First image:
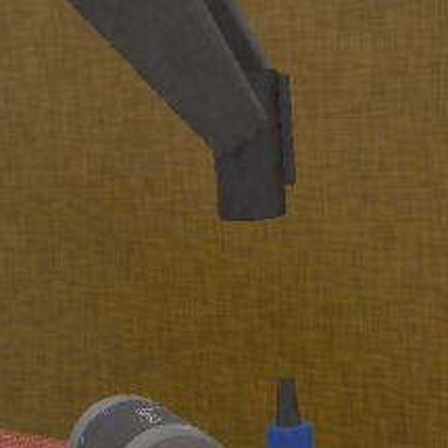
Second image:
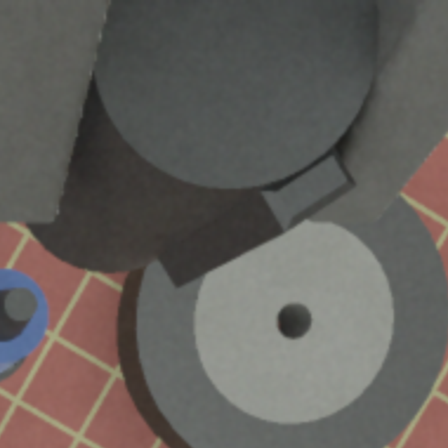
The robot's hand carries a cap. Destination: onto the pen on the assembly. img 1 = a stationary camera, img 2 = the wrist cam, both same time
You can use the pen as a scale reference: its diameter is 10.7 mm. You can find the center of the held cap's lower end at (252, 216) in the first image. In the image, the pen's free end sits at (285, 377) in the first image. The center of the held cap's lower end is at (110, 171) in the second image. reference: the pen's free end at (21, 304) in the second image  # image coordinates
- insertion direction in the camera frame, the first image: [0.04, 0.99, 0.12]
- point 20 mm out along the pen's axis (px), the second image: (65, 275)
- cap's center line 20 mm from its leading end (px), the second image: (181, 96)
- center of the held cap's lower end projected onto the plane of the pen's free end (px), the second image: (20, 249)
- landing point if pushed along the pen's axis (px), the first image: (262, 378)
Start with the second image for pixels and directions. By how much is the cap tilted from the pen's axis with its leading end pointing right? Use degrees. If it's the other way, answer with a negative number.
3
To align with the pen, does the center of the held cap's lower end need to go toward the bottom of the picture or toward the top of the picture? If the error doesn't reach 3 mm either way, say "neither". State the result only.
down
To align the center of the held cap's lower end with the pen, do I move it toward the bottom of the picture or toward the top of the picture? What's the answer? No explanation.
down
